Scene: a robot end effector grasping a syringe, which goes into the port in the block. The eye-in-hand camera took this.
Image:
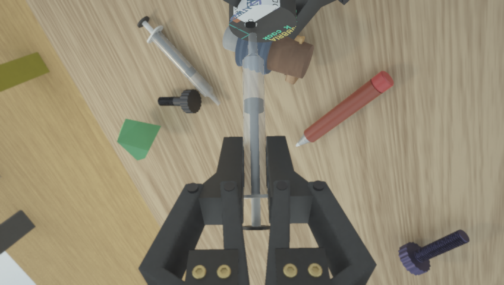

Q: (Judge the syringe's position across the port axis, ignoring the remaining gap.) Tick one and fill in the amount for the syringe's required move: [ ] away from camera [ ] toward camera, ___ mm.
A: Toward camera, 7.3 mm
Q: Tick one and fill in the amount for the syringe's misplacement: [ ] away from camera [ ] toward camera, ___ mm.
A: Away from camera, 7.3 mm
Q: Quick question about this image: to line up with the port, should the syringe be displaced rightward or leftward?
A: It should be displaced leftward.
